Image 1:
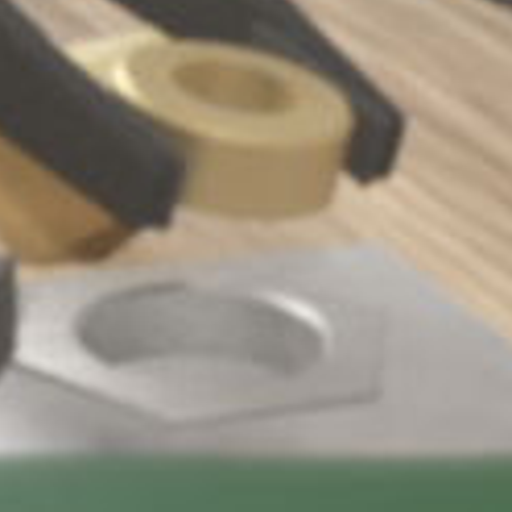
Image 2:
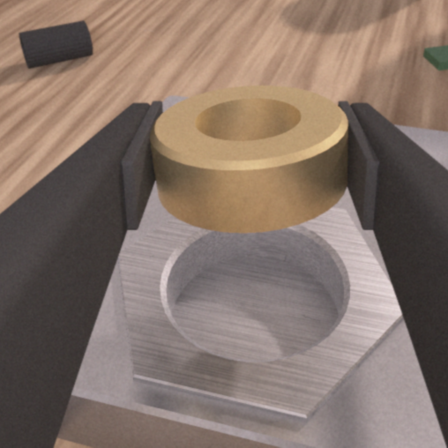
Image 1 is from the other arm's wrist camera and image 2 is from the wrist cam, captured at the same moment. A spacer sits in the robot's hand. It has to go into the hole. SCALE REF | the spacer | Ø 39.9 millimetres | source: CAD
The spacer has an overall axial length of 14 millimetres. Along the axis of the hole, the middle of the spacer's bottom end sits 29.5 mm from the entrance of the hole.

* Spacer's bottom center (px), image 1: [218, 166]
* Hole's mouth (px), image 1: [202, 330]
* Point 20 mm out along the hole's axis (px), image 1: [208, 219]
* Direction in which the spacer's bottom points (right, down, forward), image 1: [-0.23, 0.87, 0.44]
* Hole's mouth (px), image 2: [255, 279]
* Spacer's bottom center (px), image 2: [252, 179]
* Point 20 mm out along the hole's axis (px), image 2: [255, 216]
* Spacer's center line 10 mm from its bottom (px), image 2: [249, 136]
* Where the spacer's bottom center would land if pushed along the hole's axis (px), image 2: [252, 276]
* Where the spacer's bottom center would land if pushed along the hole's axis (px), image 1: [209, 331]
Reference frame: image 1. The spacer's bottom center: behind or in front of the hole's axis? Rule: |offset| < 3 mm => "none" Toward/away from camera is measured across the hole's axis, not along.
none
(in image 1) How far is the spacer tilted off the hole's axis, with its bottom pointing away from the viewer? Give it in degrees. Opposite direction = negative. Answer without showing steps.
5
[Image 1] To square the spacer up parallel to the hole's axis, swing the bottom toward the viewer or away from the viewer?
Toward
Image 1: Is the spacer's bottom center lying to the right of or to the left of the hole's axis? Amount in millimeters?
1 mm right
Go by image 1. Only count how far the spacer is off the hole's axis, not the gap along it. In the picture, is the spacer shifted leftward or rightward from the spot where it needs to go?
It's shifted rightward.
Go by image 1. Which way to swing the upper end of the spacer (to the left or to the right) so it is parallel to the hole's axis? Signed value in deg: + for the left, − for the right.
9
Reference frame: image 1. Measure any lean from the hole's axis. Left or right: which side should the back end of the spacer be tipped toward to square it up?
Left
